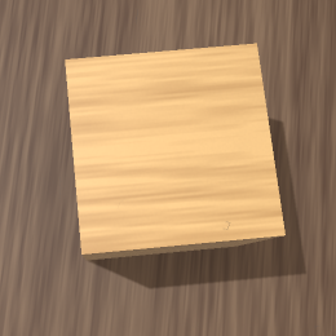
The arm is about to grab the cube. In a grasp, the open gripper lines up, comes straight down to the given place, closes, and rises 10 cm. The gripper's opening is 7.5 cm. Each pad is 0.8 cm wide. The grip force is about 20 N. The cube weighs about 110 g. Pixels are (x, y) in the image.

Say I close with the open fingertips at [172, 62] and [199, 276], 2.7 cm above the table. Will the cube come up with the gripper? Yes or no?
Yes
